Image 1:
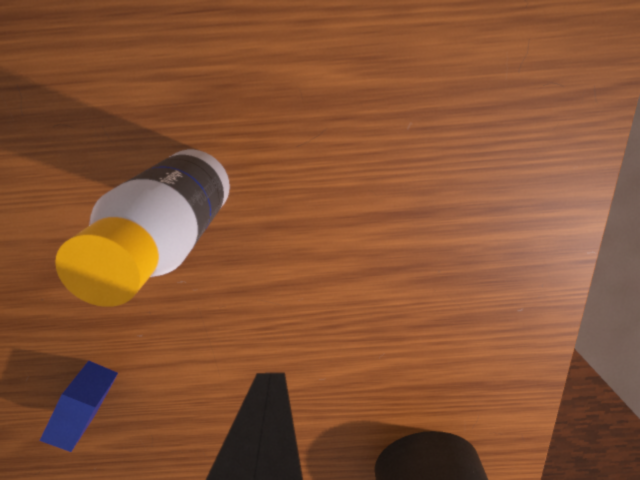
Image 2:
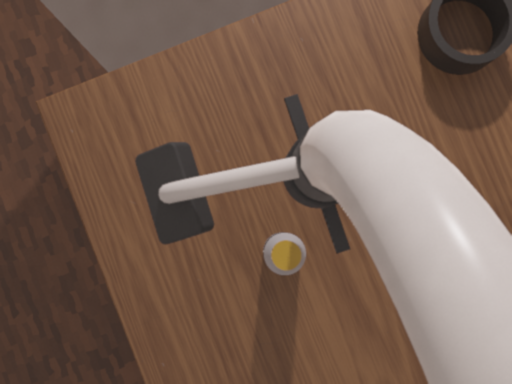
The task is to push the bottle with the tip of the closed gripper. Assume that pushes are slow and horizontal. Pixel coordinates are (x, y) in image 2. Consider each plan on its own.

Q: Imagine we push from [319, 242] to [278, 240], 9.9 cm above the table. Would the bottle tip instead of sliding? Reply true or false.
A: true

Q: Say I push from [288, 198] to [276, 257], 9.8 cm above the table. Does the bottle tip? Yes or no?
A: Yes
